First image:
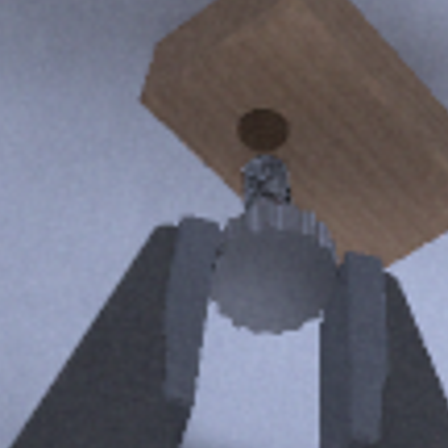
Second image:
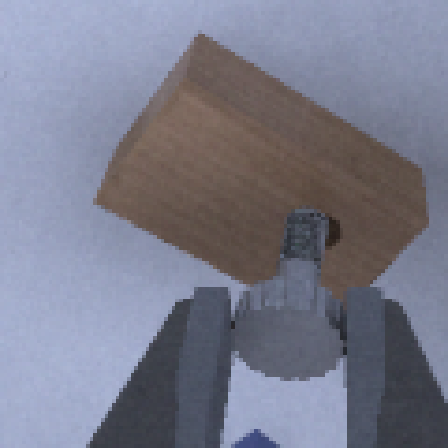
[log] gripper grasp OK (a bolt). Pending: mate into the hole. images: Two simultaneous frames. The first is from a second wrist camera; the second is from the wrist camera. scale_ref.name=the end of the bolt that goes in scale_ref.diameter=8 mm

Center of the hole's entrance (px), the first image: [263, 130]
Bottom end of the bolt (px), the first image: [265, 173]
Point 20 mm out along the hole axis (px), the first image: [255, 209]
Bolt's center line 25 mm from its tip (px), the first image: [273, 268]
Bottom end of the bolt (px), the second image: [307, 221]
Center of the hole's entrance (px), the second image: [318, 232]
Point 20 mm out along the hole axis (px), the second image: [315, 304]
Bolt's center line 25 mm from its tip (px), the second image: [289, 328]
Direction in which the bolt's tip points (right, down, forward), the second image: [0.08, -0.55, 0.83]
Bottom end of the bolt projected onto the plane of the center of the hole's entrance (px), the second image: [307, 208]
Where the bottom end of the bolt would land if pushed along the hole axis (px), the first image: [266, 159]

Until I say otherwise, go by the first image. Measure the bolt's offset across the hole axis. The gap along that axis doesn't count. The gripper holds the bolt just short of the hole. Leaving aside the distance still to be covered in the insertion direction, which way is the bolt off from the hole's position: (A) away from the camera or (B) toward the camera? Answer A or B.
A

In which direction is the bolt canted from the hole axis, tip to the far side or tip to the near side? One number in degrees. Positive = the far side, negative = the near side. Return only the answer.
6

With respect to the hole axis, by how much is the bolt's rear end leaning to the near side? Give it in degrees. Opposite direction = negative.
6

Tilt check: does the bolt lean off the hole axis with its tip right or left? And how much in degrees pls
Left, 6°
